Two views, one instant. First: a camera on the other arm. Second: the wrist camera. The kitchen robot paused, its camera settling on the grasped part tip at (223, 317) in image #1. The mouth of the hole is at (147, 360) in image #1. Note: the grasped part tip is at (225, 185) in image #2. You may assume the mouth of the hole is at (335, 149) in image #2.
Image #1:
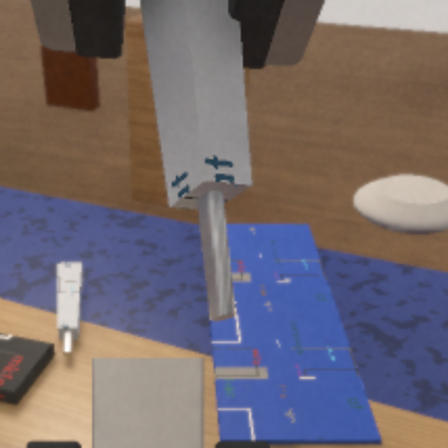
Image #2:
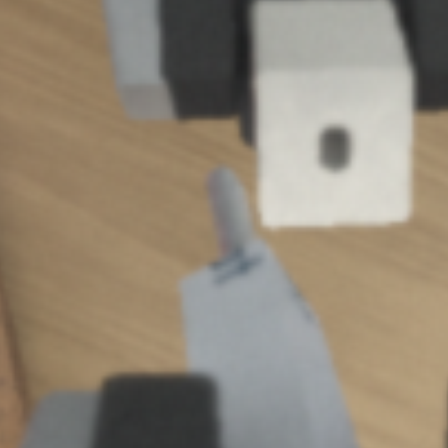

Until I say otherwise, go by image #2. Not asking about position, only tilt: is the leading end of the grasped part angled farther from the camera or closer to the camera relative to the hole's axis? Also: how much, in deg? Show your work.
Leading end at (225, 185)
20 mm back along its center line: (260, 348)
If it were straight, that would be at (228, 325)
The difference has a component of 27.5 px farther from the camera
At about 12.75 px/mm, that's 27.5 / 12.75 = 2.2 mm
Its tail end leans asin(2.2 / 20) = 6° that way, so its leading end points closer to the camera
=> 6° closer
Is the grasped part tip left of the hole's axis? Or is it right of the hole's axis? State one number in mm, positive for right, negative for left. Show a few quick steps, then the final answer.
Leading end at (225, 185), hole at (335, 149)
Gap along the axis ≈ 5.0 mm
Pushed straight in, it lands at (224, 156)
Its miss has a component of 111.0 px left
Scale that way ≈ 12.56 px/mm
Offset = 111.0 / 12.56 = 8.8 mm
=> -8.8
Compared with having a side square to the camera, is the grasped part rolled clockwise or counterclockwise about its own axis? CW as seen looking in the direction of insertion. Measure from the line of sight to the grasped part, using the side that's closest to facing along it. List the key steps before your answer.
Across its leading end, its midline runs from (212, 192) to (237, 178)
Square to the camera, that would run from (210, 188) to (239, 182)
So it's rolled about 19° counterclockwise
=> counterclockwise
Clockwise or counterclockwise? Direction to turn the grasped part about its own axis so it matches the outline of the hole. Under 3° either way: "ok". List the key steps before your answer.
Across its leading end, its midline runs from (212, 192) to (237, 178)
Matched to the hole, that would run from (210, 186) to (239, 184)
So it's rolled about 27° counterclockwise
=> clockwise
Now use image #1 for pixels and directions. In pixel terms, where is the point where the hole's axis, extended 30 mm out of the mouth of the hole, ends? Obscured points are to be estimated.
(147, 100)
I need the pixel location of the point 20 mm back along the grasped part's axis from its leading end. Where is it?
(204, 152)
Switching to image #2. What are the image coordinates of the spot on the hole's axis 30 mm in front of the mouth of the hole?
(370, 359)
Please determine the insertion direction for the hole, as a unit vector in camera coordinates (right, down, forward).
[-0.07, -0.53, 0.85]
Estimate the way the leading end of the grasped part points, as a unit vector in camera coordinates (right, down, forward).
[-0.18, -0.60, 0.78]
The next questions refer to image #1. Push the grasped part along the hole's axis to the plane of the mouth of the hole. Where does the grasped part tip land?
(222, 360)
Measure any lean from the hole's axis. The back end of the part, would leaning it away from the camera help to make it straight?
No
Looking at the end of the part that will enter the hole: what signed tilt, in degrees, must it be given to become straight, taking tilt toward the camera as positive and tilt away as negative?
-6°
